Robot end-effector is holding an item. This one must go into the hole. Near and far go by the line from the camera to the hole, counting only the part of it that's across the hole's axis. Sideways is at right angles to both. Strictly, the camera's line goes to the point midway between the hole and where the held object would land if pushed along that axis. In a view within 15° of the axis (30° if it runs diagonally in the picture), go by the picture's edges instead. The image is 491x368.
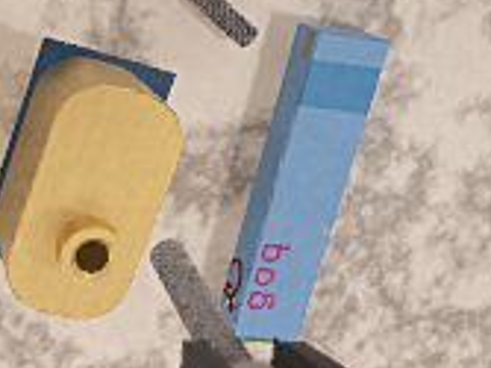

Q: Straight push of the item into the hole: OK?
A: No. Swing the item's tail end 6 degrees nearer to the camera, pivoting on its tip. Shift the item 12.3 mm to the left and 17.9 mm further from the camera. Then push it straight in.
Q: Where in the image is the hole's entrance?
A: (93, 259)
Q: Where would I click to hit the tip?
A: (167, 254)
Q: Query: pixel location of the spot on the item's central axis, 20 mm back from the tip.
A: (202, 316)
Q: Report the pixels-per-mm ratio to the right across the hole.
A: 4.6
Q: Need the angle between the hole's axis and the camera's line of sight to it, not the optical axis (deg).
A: 23 degrees
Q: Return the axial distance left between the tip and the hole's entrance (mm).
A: 55.5 mm
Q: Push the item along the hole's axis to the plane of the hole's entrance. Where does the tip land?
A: (105, 163)
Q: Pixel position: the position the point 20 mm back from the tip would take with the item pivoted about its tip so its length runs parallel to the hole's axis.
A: (199, 302)
